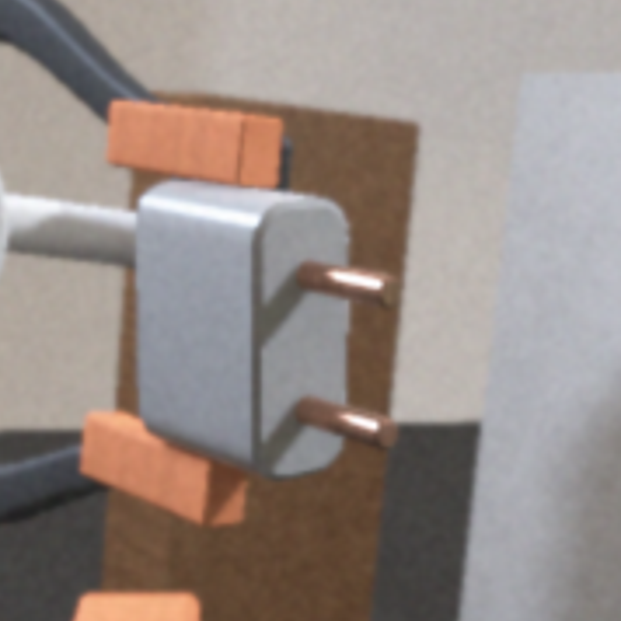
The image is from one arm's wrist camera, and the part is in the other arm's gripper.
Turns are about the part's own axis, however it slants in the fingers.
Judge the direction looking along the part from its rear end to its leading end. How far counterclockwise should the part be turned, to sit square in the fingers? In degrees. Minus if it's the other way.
7

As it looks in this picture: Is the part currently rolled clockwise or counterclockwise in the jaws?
counterclockwise

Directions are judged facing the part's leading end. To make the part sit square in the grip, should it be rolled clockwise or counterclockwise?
clockwise
